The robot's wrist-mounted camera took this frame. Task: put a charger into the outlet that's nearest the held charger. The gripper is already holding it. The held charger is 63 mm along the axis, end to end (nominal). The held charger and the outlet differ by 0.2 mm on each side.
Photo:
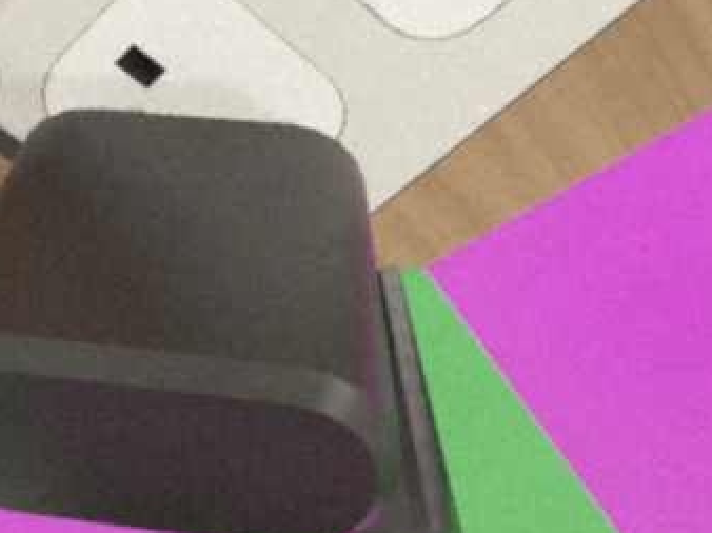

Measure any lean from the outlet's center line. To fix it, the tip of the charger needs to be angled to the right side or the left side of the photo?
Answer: It needs to be angled to the left side.
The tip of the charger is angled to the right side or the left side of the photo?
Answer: It is angled to the right side.
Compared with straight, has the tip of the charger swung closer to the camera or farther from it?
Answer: farther
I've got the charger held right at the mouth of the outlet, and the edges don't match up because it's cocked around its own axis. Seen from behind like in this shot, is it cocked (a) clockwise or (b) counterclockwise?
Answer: b
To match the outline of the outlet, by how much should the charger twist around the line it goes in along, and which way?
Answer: Clockwise, 41°.
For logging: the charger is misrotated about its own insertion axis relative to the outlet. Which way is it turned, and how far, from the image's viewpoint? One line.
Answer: counterclockwise 41 degrees
